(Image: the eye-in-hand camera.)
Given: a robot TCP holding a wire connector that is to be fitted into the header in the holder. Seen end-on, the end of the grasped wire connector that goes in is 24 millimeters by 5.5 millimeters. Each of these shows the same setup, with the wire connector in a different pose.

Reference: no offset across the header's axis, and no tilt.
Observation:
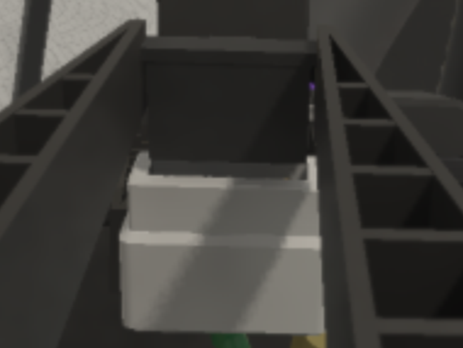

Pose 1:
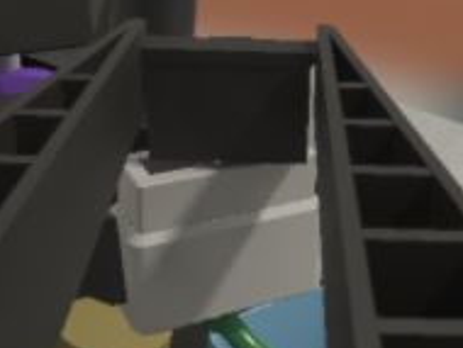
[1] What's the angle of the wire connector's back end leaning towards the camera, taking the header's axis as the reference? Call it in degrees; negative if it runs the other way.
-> 0
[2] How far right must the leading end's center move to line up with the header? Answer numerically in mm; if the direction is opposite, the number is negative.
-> -1.7
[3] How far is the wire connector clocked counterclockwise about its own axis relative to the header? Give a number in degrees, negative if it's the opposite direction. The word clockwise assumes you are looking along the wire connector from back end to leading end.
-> -27
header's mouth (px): (218, 153)
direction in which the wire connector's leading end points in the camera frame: [-0.03, 0.94, 0.35]

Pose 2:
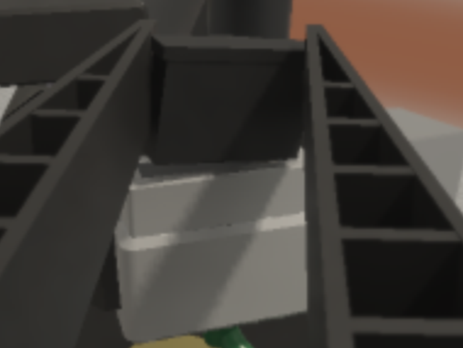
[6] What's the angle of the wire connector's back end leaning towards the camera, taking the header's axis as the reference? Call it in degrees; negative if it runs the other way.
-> 0
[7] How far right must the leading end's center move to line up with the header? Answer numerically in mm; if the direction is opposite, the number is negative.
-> -0.7
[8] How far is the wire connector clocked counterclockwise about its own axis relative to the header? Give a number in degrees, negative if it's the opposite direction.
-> 8
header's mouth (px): (216, 161)
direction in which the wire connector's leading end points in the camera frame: [-0.16, 0.95, 0.27]

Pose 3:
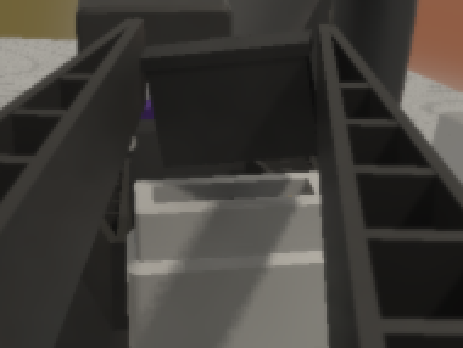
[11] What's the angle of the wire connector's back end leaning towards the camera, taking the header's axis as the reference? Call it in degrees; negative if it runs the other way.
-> 2
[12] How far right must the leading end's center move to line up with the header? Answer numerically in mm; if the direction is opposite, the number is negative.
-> -1.5
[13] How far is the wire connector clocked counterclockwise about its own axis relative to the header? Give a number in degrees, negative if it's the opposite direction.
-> -16
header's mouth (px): (233, 190)
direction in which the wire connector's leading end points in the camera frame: [0.13, 0.93, 0.34]

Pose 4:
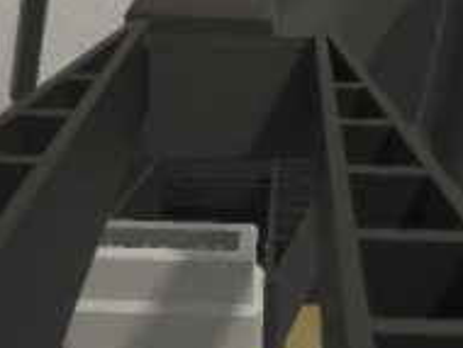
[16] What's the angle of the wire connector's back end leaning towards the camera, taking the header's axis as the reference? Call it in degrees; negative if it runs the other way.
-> -21
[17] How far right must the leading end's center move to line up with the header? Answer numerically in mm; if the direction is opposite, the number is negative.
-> -10.2
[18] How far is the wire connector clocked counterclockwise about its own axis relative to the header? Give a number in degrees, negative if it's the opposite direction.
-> 9
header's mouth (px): (164, 238)
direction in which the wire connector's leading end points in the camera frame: [-0.01, 1.00, 0.01]

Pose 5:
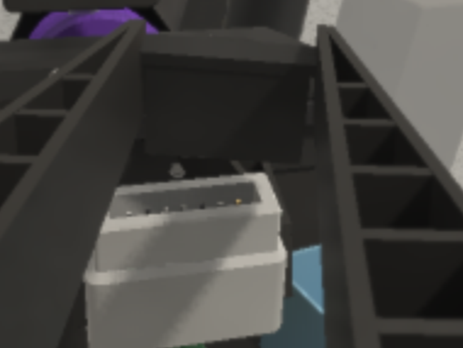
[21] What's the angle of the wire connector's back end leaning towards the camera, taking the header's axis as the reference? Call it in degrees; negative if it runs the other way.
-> 2
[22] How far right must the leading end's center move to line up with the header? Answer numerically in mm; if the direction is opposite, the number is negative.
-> -6.1
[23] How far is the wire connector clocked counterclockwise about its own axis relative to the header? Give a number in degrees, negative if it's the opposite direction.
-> -16
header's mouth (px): (184, 199)
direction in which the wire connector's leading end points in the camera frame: [-0.08, 0.86, 0.50]

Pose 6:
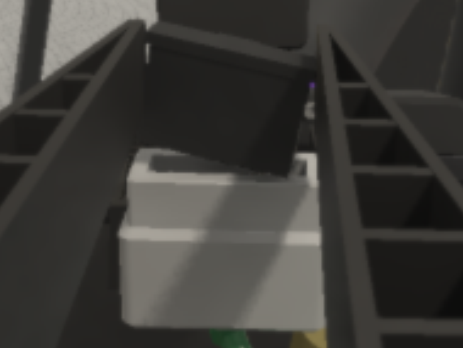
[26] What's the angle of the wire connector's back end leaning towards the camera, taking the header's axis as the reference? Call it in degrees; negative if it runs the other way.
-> 1
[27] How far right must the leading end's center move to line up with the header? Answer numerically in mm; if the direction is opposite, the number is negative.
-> 2.0
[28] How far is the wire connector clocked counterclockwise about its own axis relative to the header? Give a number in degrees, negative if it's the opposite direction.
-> -9
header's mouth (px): (228, 165)
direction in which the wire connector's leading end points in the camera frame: [-0.19, 0.92, 0.35]
